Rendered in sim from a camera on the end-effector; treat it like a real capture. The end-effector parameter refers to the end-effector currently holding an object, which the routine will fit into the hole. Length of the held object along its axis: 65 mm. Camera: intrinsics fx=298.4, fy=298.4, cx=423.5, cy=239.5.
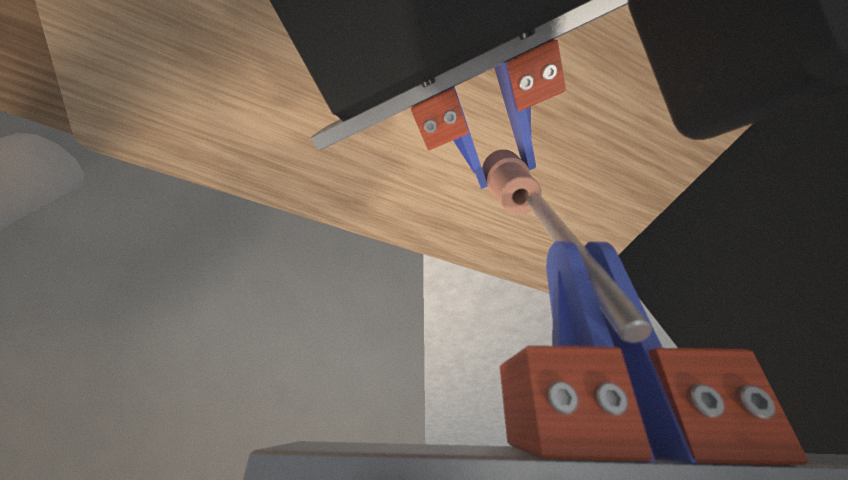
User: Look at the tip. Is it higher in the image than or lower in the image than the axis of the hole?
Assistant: Lower
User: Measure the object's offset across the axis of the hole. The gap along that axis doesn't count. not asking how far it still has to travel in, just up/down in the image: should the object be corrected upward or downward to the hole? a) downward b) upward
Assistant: b
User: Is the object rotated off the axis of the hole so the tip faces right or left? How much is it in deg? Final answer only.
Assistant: Right, 1°
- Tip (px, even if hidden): [534, 199]
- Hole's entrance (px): [520, 196]
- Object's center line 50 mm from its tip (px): [597, 281]
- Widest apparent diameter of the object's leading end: 13 px
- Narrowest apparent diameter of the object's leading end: 11 px
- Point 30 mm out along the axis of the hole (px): [548, 234]
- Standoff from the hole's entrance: 0.8 mm
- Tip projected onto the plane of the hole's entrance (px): [533, 198]
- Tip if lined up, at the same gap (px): [521, 197]
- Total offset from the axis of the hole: 4.9 mm
